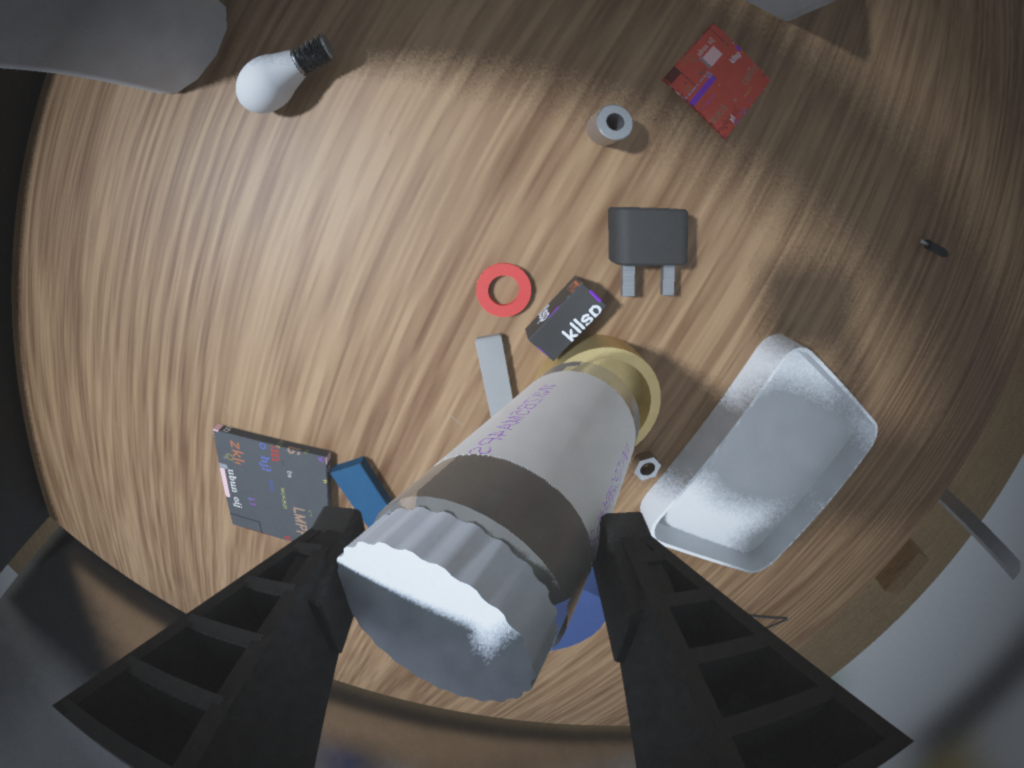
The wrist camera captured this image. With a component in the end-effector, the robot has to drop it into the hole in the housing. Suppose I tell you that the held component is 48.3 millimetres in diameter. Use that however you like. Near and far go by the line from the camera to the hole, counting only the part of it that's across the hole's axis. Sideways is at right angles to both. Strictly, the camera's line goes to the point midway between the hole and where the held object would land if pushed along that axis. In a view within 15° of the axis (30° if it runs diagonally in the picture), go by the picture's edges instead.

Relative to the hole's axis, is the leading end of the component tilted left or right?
Right
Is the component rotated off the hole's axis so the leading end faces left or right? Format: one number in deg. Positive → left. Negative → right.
-21
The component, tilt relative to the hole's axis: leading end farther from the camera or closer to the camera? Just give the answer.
Farther
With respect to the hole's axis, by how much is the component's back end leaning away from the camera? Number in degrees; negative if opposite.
-17
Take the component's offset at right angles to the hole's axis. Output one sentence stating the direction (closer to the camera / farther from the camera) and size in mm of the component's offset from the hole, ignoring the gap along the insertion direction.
The component is 25.5 mm closer to the camera.
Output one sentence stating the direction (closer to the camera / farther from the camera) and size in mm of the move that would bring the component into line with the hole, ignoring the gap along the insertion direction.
Move it 25.5 mm farther from the camera.
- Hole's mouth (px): (601, 408)
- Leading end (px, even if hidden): (582, 416)
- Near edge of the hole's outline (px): (581, 364)
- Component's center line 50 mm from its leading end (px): (542, 476)
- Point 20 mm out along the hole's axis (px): (610, 427)
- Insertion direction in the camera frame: [-0.05, -0.41, 0.91]
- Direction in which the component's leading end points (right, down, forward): [0.40, -0.30, 0.87]
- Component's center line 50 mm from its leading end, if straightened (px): (613, 493)
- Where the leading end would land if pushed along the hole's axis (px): (566, 376)
